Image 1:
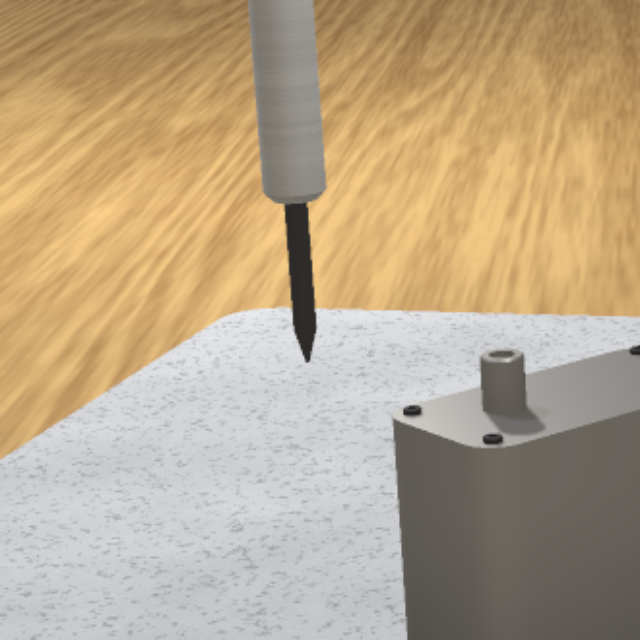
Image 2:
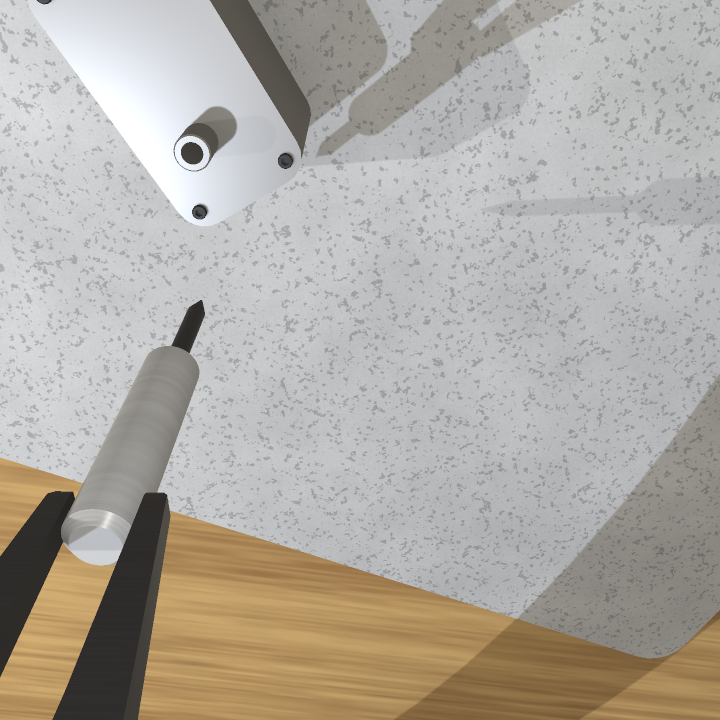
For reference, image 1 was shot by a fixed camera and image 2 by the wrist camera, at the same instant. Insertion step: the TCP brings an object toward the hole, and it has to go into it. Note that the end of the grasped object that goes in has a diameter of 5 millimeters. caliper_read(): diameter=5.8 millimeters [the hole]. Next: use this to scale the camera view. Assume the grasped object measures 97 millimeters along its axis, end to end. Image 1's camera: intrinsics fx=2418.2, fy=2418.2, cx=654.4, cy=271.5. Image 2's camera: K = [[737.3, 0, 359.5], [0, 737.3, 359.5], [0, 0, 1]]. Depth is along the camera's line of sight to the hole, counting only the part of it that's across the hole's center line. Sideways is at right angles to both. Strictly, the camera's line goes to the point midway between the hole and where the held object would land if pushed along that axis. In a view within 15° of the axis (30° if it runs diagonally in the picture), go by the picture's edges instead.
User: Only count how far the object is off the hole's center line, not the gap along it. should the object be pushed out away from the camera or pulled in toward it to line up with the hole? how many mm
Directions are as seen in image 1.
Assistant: pushed out away from the camera, 0.8 mm
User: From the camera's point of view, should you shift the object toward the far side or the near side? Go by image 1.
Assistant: The far side
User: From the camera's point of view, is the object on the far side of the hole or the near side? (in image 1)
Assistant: The near side
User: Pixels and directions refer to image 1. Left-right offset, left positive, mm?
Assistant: 42.0 mm
